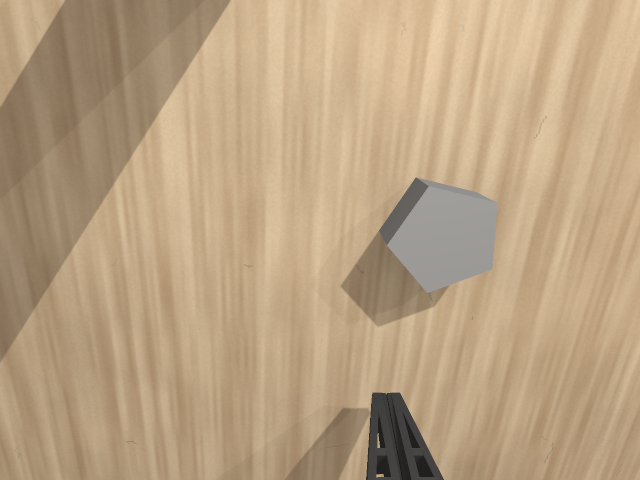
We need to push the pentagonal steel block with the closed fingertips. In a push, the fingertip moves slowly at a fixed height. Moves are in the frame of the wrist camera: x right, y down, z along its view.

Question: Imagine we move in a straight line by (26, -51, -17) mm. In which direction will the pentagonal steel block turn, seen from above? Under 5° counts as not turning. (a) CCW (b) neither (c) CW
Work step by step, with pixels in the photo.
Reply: The push goes from (385, 396) to (478, 255).
In the photo, it goes mostly up.
The center of mass is at (438, 233). Projected to the push's height, it's at (442, 236).
The push's line passes right of the center of mass.
Pushing up, right of the center of mass, turns it counterclockwise.
Answer: a

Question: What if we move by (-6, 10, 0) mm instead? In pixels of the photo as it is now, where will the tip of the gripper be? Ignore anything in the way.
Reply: (369, 424)
